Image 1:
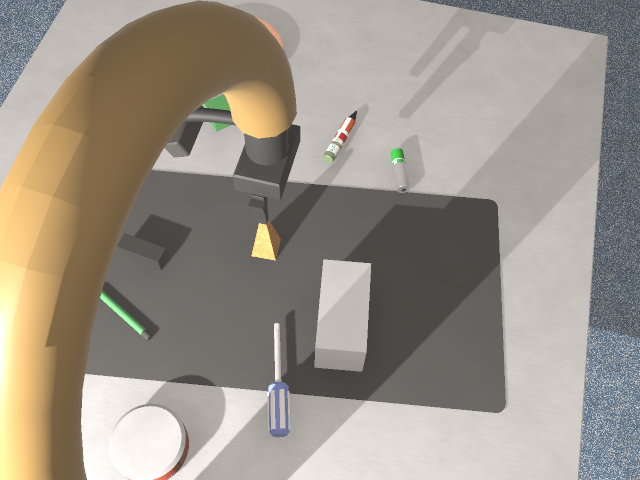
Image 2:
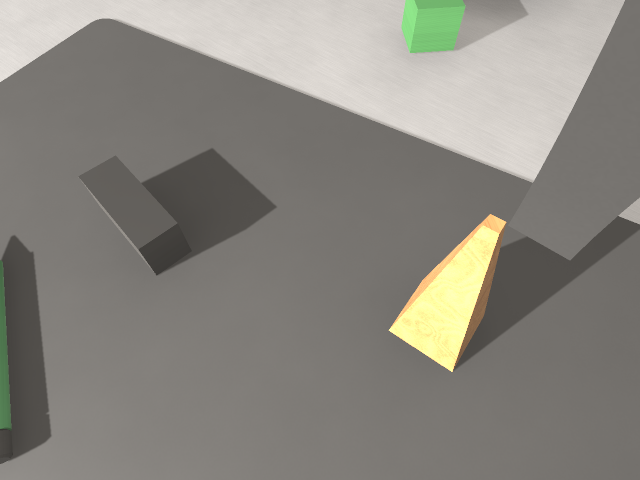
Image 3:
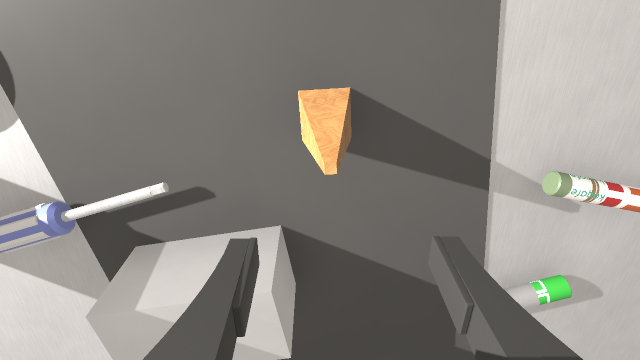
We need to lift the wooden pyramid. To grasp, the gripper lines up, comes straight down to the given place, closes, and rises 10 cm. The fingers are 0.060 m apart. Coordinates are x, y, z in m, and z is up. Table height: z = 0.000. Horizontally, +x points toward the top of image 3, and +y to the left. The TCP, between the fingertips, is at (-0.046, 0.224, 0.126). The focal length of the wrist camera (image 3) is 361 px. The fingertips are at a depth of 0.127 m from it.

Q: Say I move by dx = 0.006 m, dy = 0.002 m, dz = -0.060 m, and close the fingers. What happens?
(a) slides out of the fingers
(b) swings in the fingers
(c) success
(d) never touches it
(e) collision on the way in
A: c
